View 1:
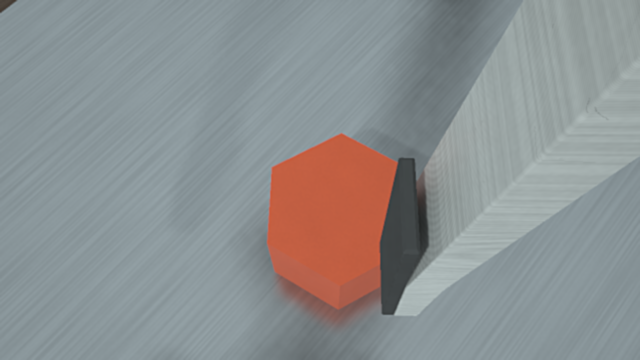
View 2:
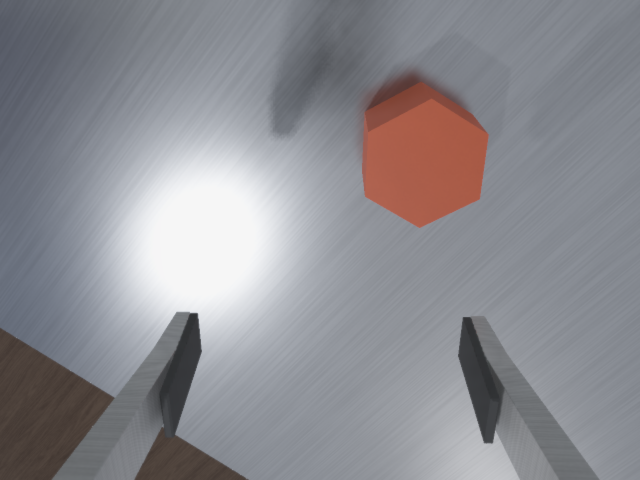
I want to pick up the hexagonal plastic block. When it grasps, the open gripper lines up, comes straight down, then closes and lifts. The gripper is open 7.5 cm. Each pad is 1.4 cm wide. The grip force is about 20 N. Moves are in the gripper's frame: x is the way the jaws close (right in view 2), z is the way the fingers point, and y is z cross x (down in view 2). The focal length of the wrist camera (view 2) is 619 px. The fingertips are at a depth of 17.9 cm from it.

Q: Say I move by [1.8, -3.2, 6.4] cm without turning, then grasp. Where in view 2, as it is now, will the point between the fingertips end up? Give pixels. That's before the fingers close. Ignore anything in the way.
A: [381, 159]

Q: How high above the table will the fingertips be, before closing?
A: 1.1 cm

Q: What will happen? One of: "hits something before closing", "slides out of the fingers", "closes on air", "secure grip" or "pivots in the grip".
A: secure grip
